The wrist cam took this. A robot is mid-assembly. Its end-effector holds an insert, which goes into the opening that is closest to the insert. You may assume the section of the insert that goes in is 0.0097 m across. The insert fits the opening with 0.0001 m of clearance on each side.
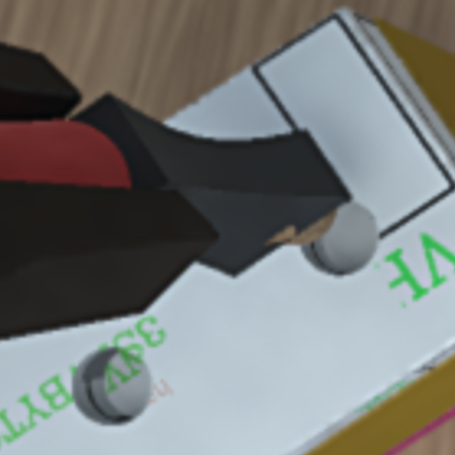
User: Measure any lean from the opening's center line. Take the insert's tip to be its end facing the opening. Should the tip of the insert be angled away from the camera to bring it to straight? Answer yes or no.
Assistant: yes
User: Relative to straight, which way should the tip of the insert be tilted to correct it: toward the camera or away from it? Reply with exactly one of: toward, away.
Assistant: away
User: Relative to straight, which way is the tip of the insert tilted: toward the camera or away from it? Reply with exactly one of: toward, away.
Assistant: toward
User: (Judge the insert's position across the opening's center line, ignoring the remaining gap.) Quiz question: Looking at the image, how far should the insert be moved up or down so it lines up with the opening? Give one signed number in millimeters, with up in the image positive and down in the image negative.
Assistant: -3.7 mm
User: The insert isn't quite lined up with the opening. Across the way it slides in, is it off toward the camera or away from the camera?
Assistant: away
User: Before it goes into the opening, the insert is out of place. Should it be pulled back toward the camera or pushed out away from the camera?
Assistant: Pulled back
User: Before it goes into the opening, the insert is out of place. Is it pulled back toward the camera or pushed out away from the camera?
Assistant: Pushed out
